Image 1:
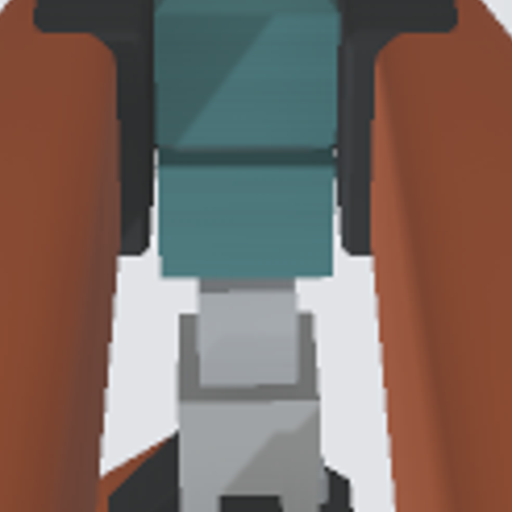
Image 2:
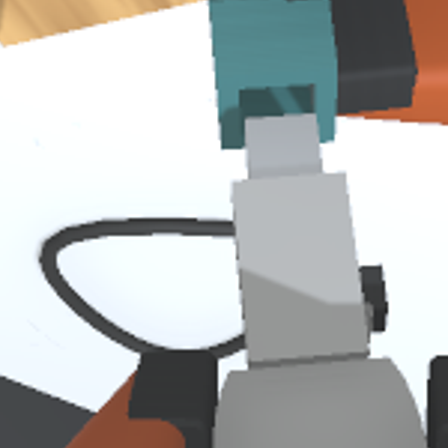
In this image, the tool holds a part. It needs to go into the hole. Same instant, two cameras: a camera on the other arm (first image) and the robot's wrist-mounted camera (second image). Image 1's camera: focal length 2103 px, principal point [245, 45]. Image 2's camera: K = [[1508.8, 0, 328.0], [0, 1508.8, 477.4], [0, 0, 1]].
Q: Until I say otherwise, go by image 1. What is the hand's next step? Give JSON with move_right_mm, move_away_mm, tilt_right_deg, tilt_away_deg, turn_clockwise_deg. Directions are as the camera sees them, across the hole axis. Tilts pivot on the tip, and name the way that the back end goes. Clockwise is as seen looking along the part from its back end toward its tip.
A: {"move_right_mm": -0.1, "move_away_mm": 0.0, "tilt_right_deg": -1, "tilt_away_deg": 0, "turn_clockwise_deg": 0}
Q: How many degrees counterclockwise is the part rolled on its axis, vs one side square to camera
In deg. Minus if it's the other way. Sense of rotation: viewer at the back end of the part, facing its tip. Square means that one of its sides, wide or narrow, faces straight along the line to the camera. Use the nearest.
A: -1
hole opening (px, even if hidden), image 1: [244, 229]
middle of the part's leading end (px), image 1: [246, 264]
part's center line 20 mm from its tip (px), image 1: [248, 467]
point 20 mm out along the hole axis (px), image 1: [244, 434]
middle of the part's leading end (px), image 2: [280, 136]
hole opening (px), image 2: [277, 110]
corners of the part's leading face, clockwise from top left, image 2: [244, 117], [315, 112], [314, 154], [246, 159]
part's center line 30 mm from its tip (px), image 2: [310, 390]
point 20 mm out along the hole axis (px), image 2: [294, 272]
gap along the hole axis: 3.3 mm
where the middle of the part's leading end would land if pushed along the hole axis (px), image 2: [277, 111]
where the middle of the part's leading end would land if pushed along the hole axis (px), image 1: [246, 229]
